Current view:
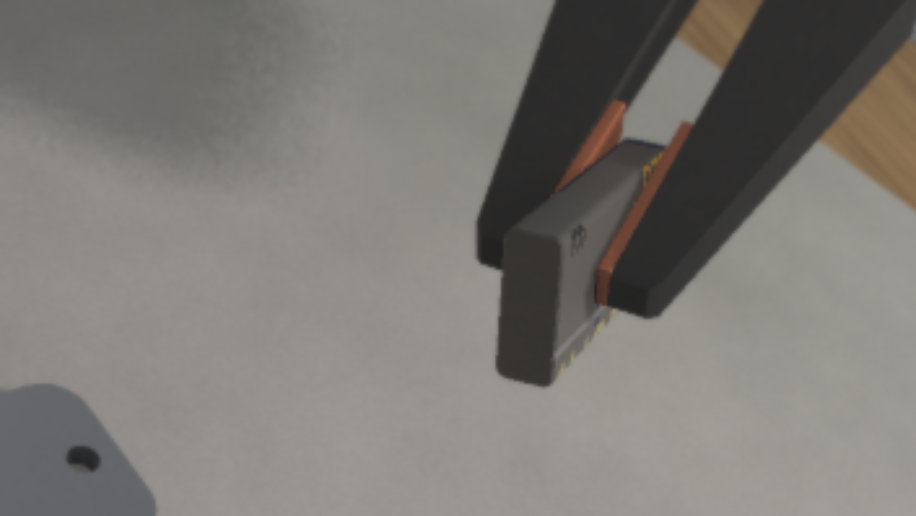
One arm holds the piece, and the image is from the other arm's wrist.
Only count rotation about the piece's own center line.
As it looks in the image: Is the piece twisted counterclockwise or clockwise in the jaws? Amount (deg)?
Counterclockwise, 7°

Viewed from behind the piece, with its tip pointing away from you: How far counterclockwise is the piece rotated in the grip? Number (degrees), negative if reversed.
-7

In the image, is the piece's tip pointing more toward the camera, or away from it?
Toward

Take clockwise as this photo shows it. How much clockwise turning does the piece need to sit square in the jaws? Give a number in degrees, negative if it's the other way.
7
